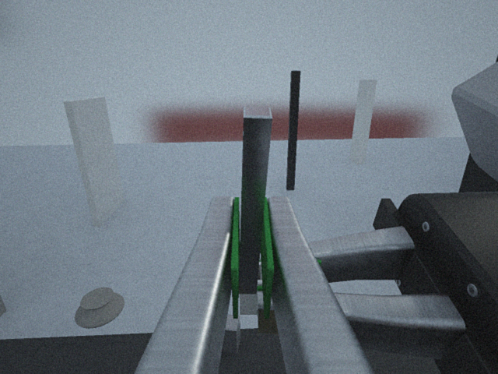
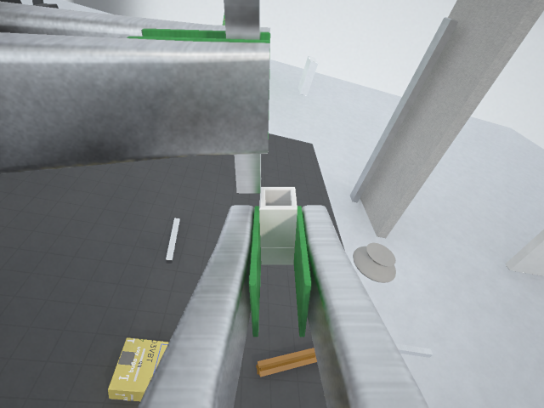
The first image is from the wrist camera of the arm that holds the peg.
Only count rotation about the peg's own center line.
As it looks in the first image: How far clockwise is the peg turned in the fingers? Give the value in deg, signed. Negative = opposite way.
0

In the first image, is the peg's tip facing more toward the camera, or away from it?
Away

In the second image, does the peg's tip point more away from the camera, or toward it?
Away
